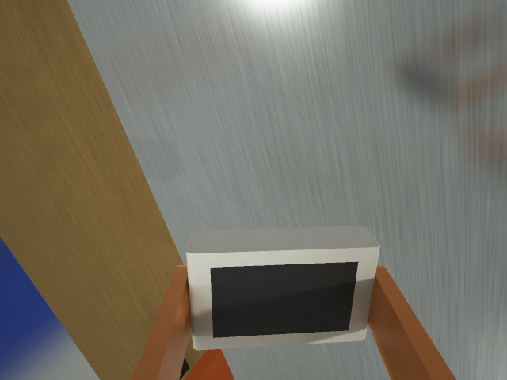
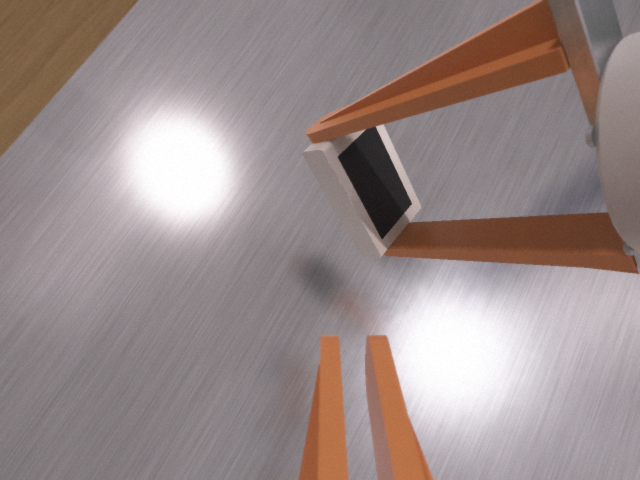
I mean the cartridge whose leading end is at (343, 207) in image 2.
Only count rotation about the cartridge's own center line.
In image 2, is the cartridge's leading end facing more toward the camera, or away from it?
Toward
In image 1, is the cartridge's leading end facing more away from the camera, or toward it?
Away
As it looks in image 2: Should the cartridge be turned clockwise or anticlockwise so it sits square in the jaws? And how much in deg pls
Anticlockwise, 5°
